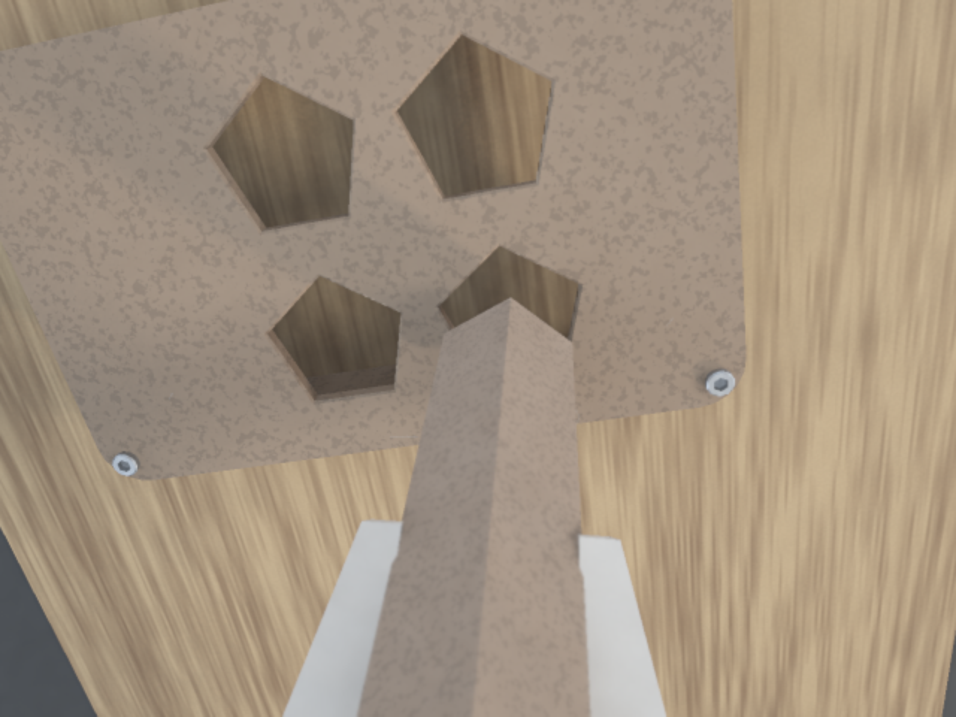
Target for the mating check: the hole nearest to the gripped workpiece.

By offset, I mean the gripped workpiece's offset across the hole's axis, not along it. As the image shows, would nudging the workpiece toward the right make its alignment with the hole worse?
No
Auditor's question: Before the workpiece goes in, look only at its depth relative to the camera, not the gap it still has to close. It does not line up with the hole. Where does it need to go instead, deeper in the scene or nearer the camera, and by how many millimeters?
Nearer the camera, 5 mm
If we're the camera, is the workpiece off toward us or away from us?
away from us
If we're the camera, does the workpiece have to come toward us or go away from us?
toward us
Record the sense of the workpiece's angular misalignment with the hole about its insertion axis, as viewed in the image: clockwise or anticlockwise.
clockwise
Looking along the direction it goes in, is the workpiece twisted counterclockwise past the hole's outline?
No.
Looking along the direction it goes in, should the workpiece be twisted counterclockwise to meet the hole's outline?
Yes.
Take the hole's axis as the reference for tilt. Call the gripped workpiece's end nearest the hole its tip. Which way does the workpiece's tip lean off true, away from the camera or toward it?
Toward
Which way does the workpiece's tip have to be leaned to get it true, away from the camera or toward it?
Away
